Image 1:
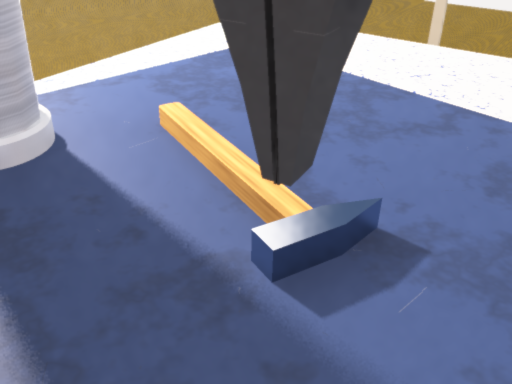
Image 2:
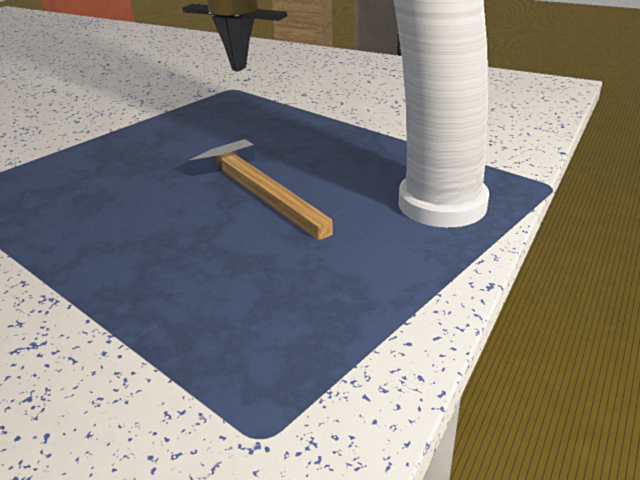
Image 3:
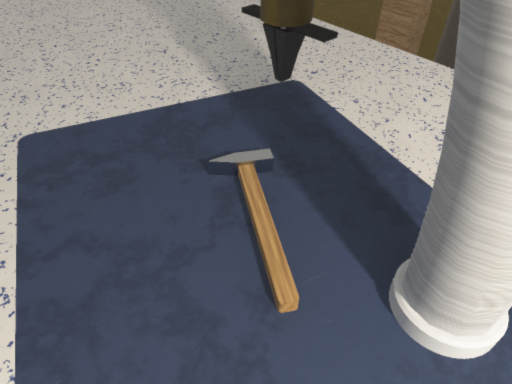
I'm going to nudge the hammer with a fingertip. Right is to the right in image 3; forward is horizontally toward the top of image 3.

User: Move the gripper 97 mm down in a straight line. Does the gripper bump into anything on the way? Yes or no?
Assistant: Yes
